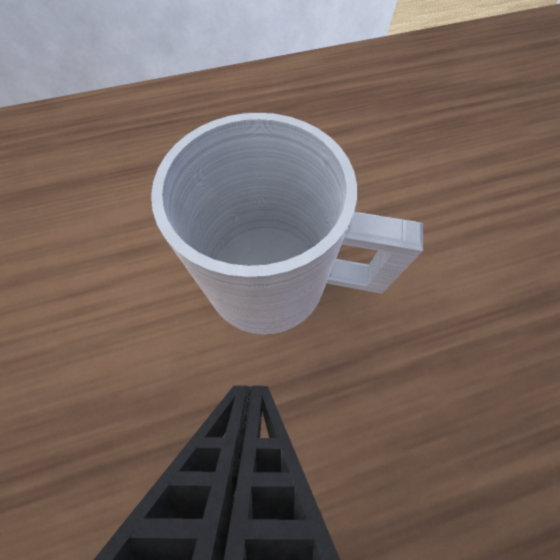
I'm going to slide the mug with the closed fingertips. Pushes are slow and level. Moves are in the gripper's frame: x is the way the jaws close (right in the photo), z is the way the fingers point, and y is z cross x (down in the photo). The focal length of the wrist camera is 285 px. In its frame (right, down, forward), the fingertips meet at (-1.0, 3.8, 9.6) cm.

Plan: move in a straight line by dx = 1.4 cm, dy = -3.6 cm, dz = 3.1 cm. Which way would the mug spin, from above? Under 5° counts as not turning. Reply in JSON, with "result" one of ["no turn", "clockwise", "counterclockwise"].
{"result": "counterclockwise"}

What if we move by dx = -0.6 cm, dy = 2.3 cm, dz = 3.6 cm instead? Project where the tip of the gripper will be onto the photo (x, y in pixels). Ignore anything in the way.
(247, 380)

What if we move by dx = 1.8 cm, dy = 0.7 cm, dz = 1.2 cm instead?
(300, 387)

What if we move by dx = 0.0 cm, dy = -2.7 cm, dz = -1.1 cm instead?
(244, 335)

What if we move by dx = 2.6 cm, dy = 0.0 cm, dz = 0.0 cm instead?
(329, 392)

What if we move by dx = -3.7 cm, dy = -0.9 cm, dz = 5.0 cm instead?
(184, 306)

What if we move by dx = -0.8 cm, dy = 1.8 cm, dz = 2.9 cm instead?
(240, 380)
